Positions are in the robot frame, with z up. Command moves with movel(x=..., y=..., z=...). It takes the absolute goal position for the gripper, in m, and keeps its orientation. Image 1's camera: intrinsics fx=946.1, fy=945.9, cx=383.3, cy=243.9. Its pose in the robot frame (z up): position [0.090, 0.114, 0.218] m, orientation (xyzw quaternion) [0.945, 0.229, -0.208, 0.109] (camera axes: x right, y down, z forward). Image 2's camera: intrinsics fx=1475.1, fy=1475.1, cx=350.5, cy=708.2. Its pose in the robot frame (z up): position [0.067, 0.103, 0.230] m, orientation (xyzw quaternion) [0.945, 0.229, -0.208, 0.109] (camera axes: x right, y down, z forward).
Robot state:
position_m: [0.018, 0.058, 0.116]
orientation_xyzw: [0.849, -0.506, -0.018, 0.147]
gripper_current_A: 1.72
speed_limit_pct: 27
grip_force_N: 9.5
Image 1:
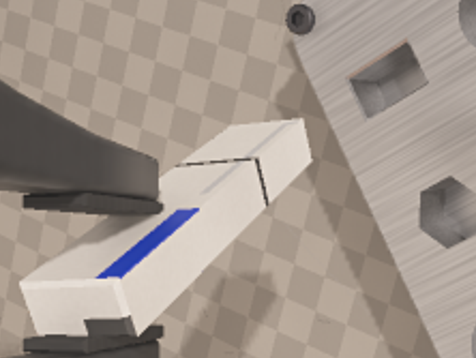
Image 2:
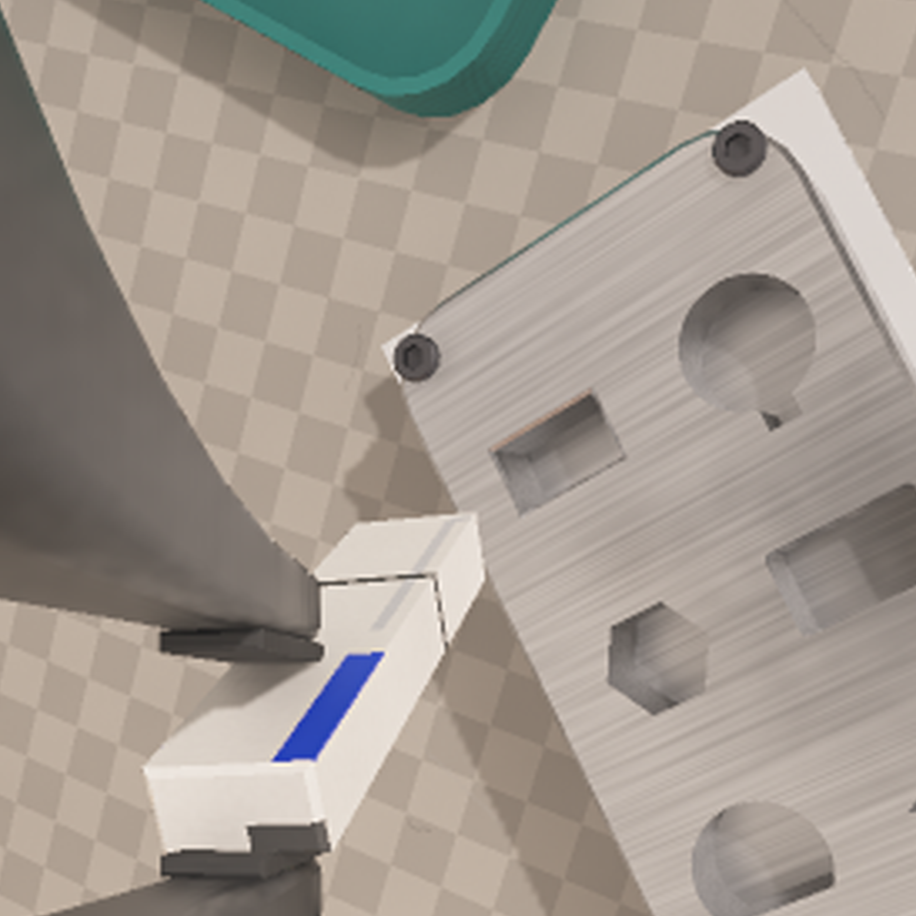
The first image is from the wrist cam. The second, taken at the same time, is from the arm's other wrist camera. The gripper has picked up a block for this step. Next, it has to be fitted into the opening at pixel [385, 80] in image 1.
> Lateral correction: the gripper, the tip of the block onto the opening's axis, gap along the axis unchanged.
movel(x=0.014, y=0.070, z=0.116)
